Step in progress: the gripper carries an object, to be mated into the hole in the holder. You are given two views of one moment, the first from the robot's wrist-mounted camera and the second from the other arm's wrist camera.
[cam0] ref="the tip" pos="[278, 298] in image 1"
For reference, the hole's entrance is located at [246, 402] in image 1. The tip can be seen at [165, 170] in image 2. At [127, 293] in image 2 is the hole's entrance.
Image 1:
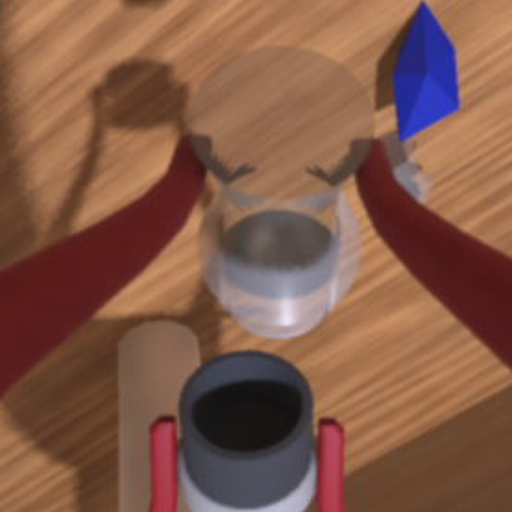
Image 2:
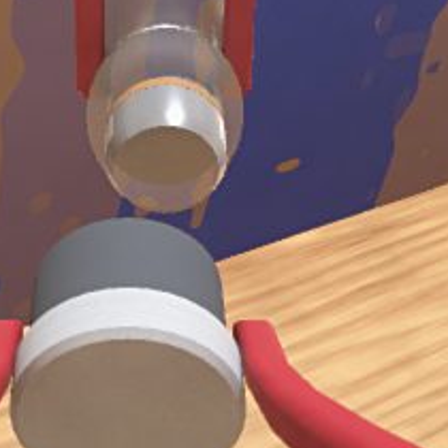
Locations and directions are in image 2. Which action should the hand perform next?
Swing the object's tail end 2.5 degrees away from the viewer, pivoting on its tip. Move the object 6 mm to the left. Then push it straight in.
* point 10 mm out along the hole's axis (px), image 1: [245, 370]
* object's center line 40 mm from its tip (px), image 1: [281, 127]
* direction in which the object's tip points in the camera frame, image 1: [-0.02, 0.75, 0.66]
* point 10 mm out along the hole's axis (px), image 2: [127, 250]
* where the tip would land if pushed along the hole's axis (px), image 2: [171, 290]
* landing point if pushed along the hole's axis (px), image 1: [277, 404]
